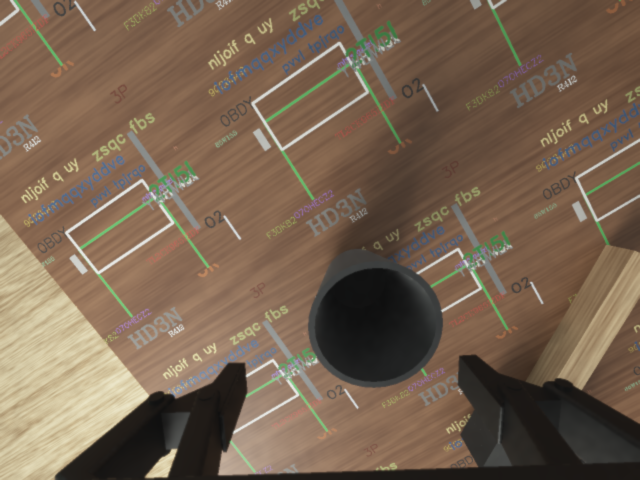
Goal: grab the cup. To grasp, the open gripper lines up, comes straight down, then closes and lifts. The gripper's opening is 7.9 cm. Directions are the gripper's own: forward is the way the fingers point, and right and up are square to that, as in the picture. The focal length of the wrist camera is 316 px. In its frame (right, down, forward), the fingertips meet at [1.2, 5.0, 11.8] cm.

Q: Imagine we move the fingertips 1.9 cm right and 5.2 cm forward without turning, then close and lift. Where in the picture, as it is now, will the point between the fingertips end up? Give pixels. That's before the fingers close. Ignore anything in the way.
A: [376, 315]

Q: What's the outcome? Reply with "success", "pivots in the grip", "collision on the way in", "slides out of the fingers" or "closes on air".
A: success

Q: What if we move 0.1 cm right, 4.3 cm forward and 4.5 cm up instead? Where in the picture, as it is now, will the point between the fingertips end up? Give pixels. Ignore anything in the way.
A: [344, 235]

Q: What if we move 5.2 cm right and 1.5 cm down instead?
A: [489, 404]

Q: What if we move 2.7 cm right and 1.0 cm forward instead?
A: [416, 356]

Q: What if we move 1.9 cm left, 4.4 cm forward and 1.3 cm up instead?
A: [304, 299]

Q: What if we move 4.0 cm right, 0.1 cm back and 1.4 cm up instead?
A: [463, 337]

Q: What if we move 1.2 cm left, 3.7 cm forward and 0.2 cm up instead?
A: [320, 324]

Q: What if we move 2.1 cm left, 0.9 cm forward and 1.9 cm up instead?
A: [294, 317]
